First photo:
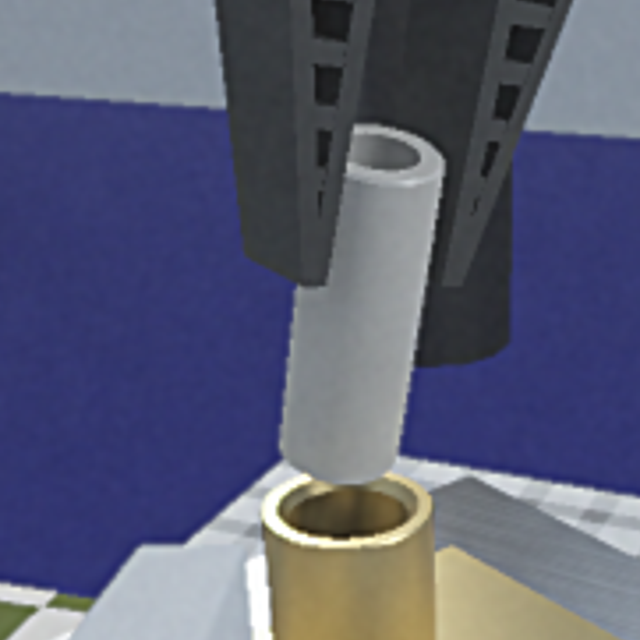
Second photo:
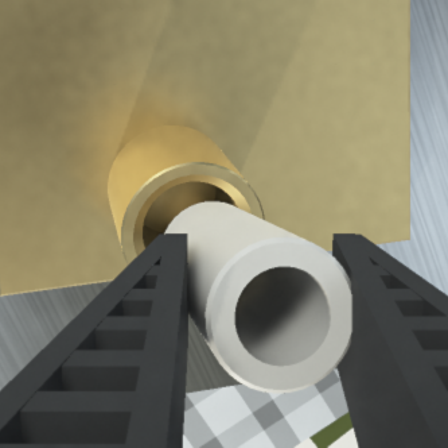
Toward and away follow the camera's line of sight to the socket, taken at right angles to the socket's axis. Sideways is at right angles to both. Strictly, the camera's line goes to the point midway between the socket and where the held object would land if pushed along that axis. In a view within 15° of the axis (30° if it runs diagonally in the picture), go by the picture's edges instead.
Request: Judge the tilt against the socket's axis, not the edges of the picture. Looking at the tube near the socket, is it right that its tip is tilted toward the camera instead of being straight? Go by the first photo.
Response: No
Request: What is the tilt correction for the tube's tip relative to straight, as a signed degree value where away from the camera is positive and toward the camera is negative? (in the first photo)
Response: -11°
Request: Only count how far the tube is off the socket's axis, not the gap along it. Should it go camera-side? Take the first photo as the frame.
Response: No.
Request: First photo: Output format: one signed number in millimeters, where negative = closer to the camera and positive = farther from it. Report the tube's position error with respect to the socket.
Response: -1
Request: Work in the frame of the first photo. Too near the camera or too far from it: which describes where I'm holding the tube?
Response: Too near the camera.
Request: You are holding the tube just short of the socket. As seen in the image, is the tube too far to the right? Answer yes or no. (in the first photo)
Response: No
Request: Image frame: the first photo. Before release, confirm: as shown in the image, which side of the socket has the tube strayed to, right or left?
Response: Left
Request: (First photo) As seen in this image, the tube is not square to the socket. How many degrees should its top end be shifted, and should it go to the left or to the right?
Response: 9 degrees, to the left
